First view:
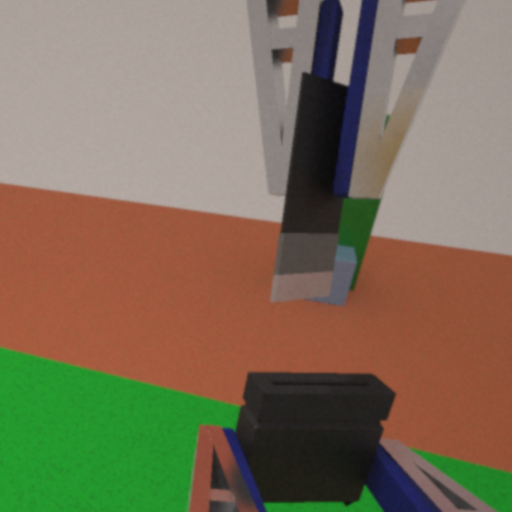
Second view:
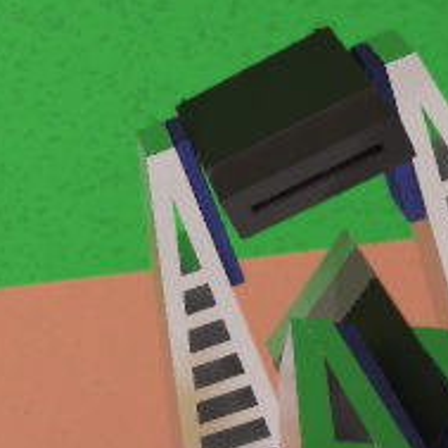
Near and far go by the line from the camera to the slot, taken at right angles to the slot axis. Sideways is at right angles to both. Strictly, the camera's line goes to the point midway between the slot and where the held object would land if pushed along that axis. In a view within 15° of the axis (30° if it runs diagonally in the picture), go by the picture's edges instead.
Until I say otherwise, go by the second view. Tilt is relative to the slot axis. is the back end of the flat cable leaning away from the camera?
no
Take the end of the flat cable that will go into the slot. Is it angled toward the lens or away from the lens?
Away from the lens
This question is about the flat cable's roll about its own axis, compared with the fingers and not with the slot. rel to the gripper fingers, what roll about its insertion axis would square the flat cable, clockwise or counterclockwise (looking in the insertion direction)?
counterclockwise
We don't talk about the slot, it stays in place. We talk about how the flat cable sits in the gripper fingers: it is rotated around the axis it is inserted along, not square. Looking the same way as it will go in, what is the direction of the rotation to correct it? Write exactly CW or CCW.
CCW
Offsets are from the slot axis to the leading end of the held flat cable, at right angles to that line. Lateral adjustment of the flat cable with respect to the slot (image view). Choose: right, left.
Right
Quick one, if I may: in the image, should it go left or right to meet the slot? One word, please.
right
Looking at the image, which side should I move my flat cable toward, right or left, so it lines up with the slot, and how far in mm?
Right, 7.0 mm
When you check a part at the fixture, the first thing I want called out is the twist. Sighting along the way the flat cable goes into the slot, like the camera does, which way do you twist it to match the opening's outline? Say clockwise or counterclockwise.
clockwise
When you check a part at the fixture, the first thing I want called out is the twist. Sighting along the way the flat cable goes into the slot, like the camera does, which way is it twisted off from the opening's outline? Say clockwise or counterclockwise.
counterclockwise
